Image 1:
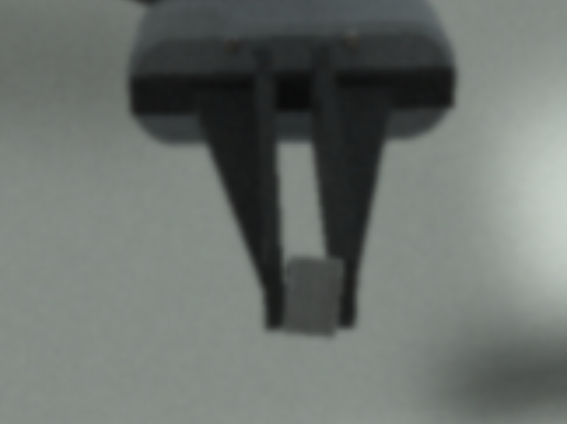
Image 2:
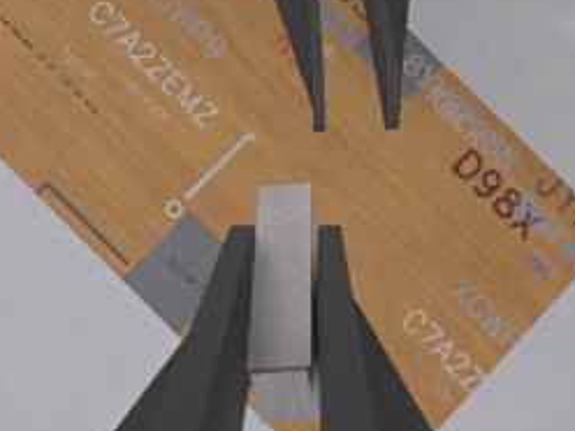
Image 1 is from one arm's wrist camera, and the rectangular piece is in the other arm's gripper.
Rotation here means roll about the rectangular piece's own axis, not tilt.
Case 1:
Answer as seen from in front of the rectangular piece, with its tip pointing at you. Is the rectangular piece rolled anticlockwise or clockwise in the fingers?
clockwise
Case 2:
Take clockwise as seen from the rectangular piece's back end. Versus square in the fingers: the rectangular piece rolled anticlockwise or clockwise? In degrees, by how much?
6° anticlockwise
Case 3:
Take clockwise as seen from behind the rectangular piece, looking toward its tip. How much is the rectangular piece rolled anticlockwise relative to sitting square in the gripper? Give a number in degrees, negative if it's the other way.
6
